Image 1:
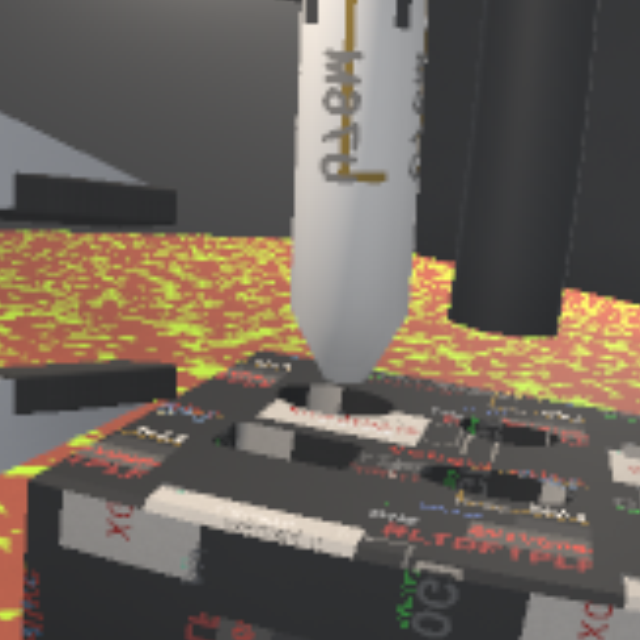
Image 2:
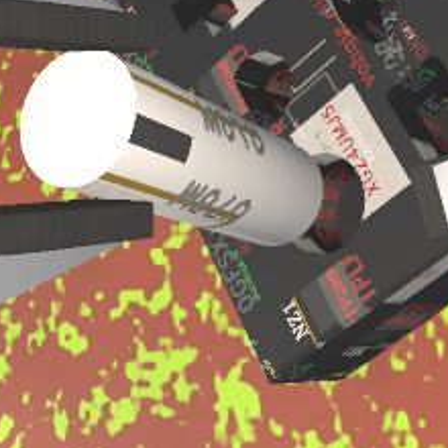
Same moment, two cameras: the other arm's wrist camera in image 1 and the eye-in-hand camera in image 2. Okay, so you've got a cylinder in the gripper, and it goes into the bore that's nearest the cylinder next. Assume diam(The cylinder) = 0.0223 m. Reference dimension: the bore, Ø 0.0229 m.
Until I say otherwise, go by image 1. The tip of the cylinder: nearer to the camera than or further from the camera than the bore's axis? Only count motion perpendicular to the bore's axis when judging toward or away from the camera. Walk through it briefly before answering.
Image 1: tip at (345, 375), bore at (335, 400)
Image 2: tip at (301, 203), bore at (321, 203)
Let g be the gap along the axis, d the offset away from image 1's camera, and s the offset to the right in image 1
s ≈ 1.1 mm
In image 1 it looks 5.0 mm out along the axis: 0.97 g + 0.24 d = 5.0
In image 2 it looks 0.9 mm across the axis (down is positive): 0.82 d - 0.58 s = 0.9
Solving: g = 4.7 mm, d = 1.9 mm
So: Further
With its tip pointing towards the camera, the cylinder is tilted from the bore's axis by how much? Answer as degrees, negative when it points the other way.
-9
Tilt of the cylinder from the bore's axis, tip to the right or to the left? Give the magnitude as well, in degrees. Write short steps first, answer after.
Tip at (345, 375)
50 mm back along its center line: (359, 112)
If it were straight, that would be at (379, 112)
The difference has a component of 18.9 px to the left
At about 5.47 px/mm, that's 18.9 / 5.47 = 3.5 mm
Its back end leans asin(3.5 / 50) = 4° that way, so its tip points to the right
So: 4° right
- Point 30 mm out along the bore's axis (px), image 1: (356, 243)
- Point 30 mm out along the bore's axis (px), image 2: (239, 187)
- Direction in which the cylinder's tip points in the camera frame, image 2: [0.47, 0.25, 0.84]
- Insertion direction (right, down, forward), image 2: [0.61, 0.18, 0.77]
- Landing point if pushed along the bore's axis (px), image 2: (313, 205)
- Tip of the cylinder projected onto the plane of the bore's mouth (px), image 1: (341, 398)
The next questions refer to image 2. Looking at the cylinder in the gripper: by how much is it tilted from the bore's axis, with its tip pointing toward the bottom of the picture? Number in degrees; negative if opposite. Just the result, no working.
5
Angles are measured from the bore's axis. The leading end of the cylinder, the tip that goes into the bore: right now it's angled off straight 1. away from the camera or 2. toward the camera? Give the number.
1
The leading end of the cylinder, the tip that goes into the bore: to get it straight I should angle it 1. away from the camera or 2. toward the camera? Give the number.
2
